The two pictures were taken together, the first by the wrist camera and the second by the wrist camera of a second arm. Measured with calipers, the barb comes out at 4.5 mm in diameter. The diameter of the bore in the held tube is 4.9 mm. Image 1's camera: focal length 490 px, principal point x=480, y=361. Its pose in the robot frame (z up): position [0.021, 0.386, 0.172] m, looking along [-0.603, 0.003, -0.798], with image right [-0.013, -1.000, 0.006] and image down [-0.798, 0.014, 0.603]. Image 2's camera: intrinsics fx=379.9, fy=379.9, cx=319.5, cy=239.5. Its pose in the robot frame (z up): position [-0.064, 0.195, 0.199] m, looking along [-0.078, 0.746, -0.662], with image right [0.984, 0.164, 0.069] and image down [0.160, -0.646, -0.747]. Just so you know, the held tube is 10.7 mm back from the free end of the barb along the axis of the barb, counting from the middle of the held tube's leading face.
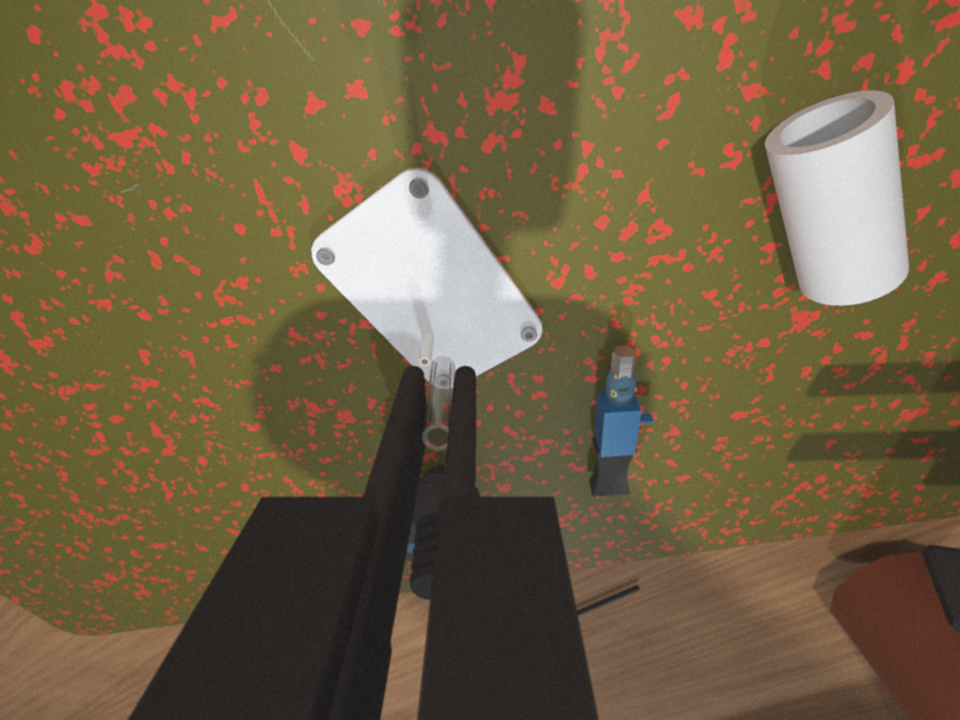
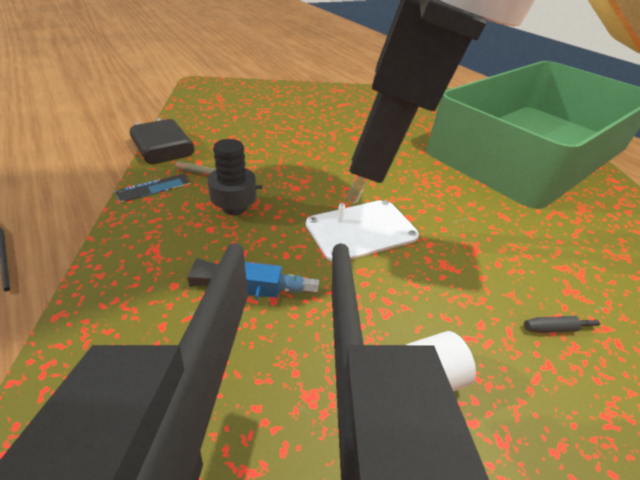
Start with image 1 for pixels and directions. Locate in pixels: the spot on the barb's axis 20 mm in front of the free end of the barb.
x=418, y=404
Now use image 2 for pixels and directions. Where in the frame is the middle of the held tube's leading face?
x=352, y=199
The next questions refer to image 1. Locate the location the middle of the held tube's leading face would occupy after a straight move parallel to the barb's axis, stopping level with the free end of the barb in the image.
x=445, y=345
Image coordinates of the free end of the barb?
x=424, y=361
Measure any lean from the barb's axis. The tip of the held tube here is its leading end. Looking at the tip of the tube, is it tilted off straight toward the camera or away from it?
Away
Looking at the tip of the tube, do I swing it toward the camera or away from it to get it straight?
Toward
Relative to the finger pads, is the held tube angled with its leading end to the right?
no
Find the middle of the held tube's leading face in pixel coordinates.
x=443, y=366
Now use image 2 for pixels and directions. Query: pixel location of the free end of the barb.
x=342, y=205
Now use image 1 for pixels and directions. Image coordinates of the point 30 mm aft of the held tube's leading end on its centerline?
x=439, y=422
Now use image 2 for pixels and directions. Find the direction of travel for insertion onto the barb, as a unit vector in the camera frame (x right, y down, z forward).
[-0.07, 0.75, 0.66]
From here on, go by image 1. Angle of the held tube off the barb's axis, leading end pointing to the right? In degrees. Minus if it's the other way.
-0.1
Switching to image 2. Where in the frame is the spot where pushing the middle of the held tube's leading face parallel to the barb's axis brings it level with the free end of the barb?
x=350, y=212
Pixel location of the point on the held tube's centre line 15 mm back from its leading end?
x=360, y=181
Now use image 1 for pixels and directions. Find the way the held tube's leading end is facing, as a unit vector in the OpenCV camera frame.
[-0.04, -0.43, 0.90]
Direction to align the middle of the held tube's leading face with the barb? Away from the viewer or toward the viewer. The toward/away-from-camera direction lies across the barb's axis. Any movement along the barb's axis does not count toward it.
away
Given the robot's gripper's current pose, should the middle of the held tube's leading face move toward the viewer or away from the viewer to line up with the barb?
away
